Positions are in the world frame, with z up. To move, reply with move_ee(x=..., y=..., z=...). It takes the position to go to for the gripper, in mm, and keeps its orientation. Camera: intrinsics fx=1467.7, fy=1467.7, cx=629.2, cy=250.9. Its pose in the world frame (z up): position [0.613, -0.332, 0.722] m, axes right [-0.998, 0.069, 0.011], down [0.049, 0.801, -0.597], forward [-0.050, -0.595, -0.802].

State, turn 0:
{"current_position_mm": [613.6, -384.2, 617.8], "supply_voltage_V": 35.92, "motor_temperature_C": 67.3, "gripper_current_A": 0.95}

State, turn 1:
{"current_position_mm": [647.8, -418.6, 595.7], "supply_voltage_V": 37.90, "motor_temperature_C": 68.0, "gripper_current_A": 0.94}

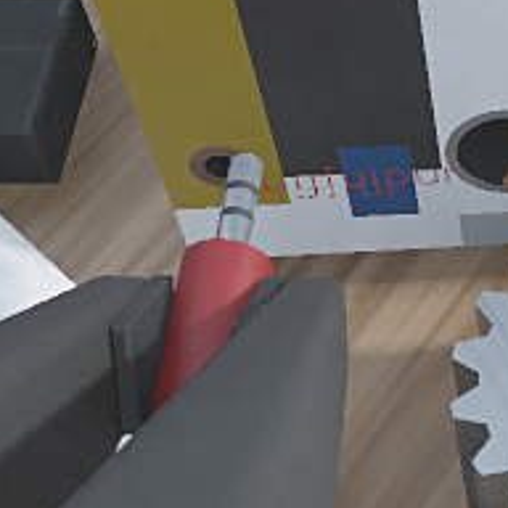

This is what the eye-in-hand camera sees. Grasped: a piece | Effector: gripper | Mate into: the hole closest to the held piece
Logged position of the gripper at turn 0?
[613.6, -384.2, 617.8]
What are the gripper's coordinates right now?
[647.8, -418.6, 595.7]
